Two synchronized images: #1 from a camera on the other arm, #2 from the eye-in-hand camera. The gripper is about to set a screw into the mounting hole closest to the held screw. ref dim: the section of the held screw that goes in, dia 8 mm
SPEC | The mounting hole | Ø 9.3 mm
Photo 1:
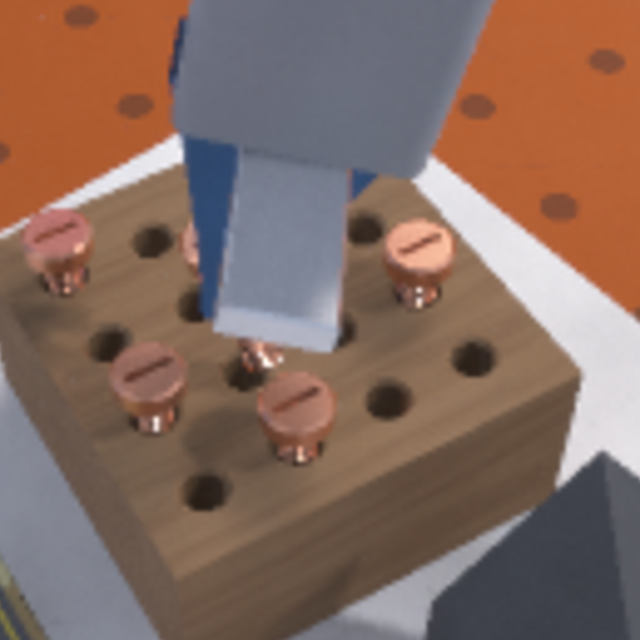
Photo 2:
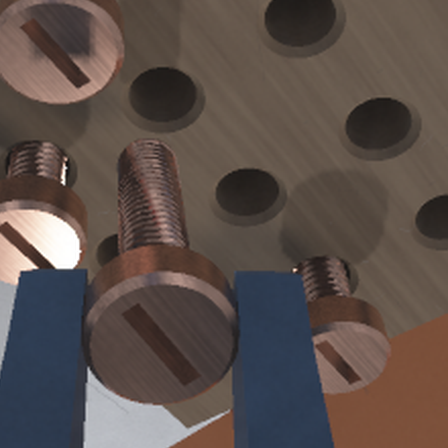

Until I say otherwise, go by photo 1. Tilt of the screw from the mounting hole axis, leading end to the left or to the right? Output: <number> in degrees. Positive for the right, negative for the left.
12.7

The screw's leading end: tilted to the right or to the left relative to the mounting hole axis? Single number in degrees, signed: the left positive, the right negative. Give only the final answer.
-12.7

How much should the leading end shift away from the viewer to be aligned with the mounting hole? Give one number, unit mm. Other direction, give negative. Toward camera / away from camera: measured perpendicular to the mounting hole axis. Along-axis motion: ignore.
2.7

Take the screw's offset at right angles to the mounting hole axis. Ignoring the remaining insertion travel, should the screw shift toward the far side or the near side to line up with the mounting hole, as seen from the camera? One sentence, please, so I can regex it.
It should shift toward the far side.

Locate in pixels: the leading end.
(264, 357)

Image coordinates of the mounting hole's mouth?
(244, 370)

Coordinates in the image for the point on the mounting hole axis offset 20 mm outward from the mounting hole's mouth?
(241, 309)

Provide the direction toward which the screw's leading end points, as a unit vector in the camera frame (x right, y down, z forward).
[0.24, 0.64, 0.73]

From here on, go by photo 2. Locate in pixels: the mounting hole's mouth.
(162, 100)

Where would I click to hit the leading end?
(147, 164)

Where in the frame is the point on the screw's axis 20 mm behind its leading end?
(154, 248)

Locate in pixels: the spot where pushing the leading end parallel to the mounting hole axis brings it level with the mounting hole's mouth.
(147, 127)

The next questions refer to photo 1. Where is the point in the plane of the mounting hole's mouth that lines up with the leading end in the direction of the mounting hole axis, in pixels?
(265, 379)
